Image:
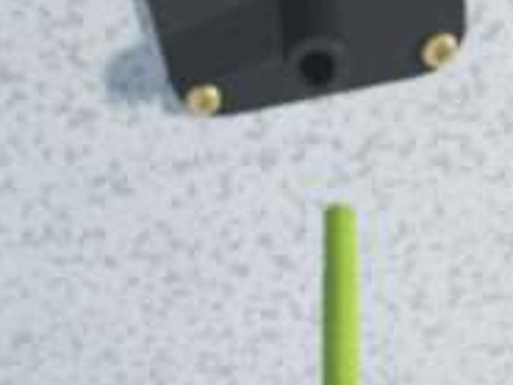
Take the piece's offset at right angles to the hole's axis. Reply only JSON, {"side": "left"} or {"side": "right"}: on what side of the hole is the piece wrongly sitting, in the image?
{"side": "right"}
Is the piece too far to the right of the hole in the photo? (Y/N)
Y
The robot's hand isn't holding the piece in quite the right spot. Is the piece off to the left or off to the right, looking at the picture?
It's off to the right.
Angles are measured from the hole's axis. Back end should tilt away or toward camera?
toward
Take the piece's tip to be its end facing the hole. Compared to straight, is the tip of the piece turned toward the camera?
Yes
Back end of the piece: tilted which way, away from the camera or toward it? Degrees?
Away from the camera, 9.2°
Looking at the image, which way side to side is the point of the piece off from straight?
Right
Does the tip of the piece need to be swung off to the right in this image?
No.
